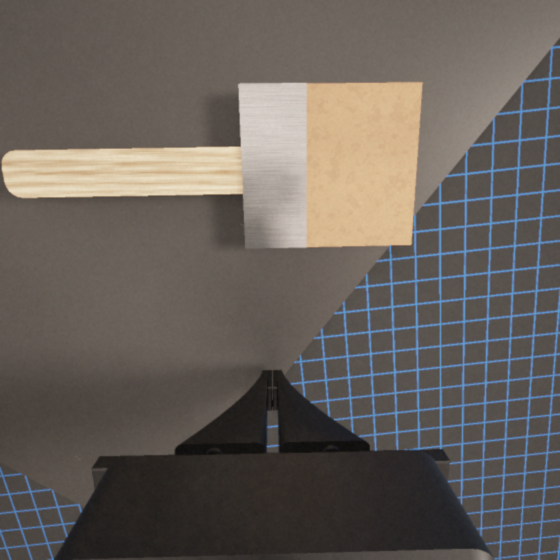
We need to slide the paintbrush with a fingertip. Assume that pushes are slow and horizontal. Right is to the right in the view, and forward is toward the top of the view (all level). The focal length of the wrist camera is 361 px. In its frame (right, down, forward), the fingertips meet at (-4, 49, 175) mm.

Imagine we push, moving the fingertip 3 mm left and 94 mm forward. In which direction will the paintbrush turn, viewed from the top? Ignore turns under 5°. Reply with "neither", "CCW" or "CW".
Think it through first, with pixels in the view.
The push goes from (272, 380) to (264, 179).
In the view, it goes mostly up.
The center of mass is at (262, 171).
The push's line passes through the center of mass.
Pushing up, through the center of mass, slides it with almost no turn.
Answer: neither
